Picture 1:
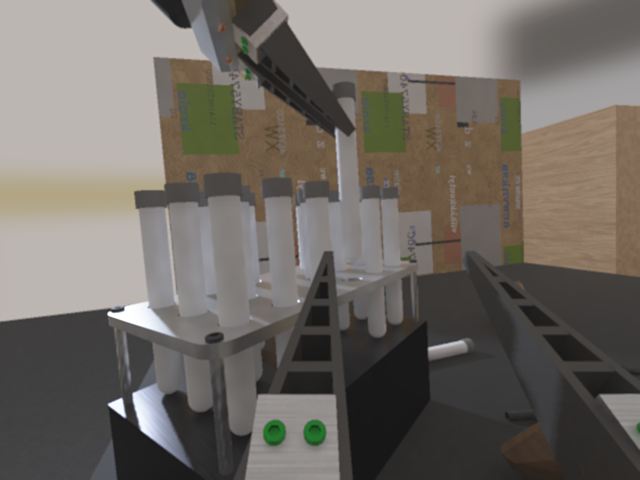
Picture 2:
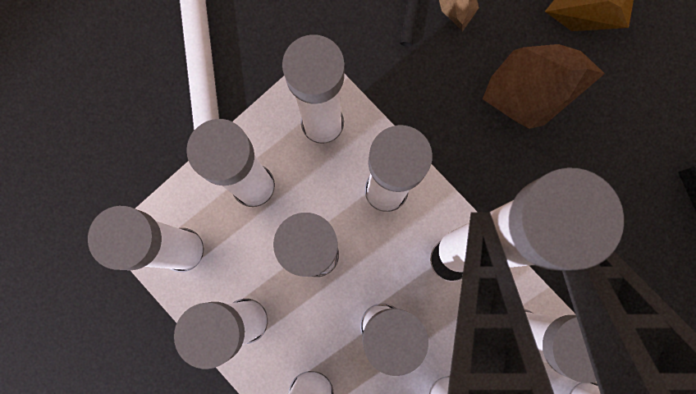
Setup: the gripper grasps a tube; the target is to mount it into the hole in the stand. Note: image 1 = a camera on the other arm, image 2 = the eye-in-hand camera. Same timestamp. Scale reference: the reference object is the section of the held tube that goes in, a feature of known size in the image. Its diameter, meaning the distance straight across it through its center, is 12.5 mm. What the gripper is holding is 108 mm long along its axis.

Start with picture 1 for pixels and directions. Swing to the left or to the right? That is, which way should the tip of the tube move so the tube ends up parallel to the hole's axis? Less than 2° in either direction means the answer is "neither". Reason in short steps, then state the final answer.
Tip at x=353, y=260
50 mm back along its center line: x=348, y=182
If it were straight, that would be at x=348, y=182
The difference has a component of 0.0 px to the left
At about 1.6 px/mm, that's 0.0 / 1.6 = 0.0 mm
Its tail end leans asin(0.0 / 50) = 0° that way
=> neither

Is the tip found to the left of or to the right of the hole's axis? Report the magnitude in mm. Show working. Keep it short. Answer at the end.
Tip at x=353, y=260, hole at x=351, y=279
Gap along the axis ≈ 11.8 mm
Pushed straight in, it lands at x=354, y=279
Its miss has a component of 2.9 px to the right
Scale that way ≈ 1.57 px/mm
Offset = 2.9 / 1.57 = 1.8 mm
=> Right, 1.8 mm

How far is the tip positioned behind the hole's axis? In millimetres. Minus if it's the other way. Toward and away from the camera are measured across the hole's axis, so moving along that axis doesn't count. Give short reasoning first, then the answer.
Tip at x=353, y=260, hole at x=351, y=279
Gap along the axis ≈ 11.8 mm
Pushed straight in, it lands at x=354, y=279
Its miss has a component of 0.3 px away from the viewer
Scale that way ≈ 0.3 px/mm
Offset = 0.3 / 0.3 = 1.0 mm
=> 1.0
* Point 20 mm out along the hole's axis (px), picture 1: x=349, y=248
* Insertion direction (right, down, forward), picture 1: [0.07, 1.00, 0.07]
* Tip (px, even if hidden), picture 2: x=456, y=251
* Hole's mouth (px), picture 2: x=452, y=259
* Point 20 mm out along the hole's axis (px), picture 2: x=462, y=257
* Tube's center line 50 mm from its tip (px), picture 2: x=490, y=241
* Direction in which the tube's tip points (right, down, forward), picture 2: [0.00, 0.13, 0.99]
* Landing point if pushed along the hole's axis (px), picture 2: x=450, y=253
